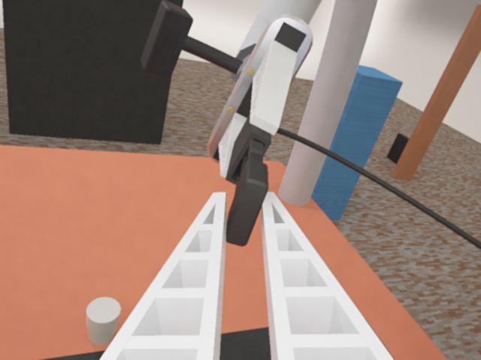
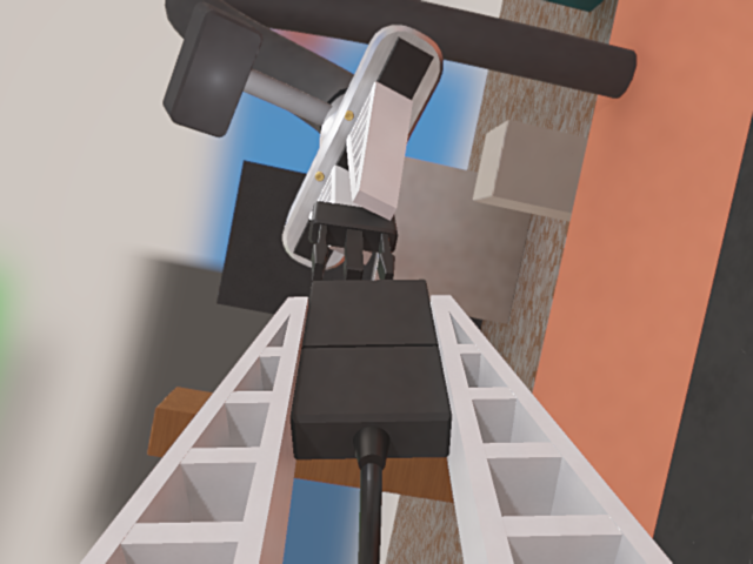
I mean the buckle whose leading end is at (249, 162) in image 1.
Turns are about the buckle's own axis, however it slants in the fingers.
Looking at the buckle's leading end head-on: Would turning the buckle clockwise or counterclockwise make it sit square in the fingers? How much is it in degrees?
Clockwise, 17.9°
